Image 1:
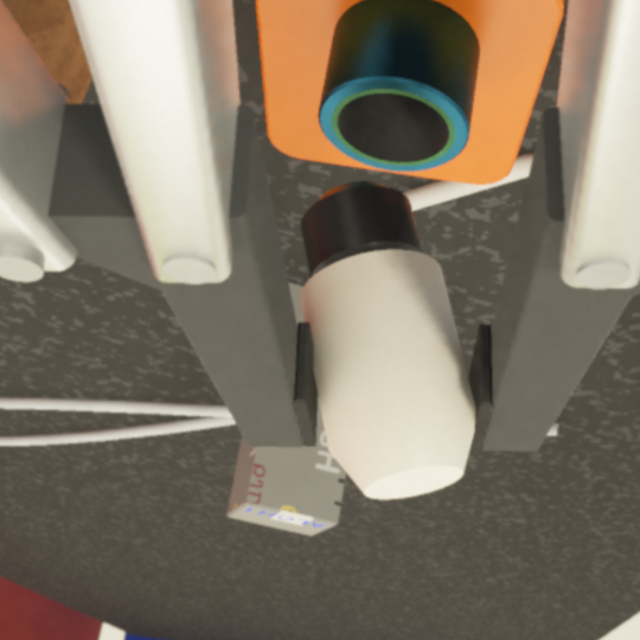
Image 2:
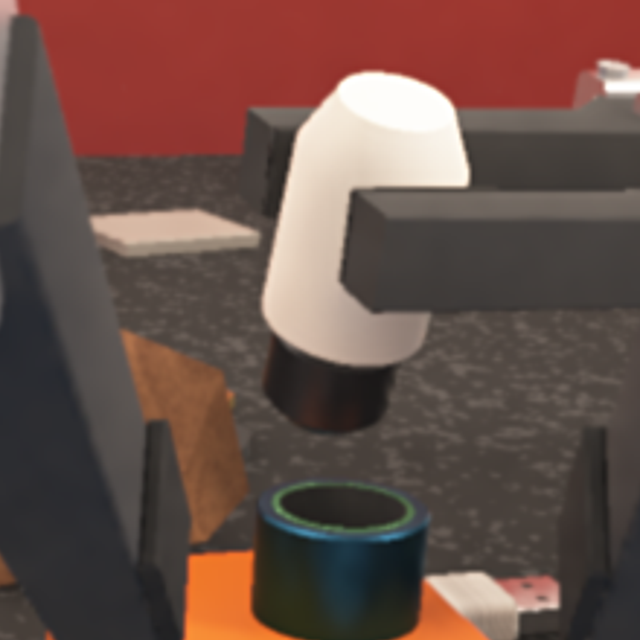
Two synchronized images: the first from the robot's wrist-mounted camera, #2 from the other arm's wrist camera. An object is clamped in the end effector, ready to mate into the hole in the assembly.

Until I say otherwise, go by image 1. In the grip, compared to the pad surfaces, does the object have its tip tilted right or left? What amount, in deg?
Left, 12 deg

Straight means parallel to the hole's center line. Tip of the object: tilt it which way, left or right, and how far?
19° to the right

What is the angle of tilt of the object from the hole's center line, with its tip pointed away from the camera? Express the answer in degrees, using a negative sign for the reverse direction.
2

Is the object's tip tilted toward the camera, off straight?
No.

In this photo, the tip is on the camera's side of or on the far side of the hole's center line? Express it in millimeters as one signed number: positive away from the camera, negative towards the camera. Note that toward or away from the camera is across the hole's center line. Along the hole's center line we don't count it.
2.6

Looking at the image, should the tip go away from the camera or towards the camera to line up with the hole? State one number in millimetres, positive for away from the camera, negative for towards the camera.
-2.6
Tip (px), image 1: (353, 203)
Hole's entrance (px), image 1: (393, 129)
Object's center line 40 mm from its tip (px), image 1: (408, 457)
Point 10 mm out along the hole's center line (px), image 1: (383, 186)
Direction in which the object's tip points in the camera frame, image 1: [-0.19, -0.92, 0.34]
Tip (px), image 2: (321, 408)
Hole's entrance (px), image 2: (343, 506)
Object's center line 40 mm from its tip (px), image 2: (389, 129)
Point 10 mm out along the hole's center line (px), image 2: (349, 433)
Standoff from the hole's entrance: 12.2 mm
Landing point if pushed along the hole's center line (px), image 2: (315, 496)
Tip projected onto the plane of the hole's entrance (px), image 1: (365, 134)
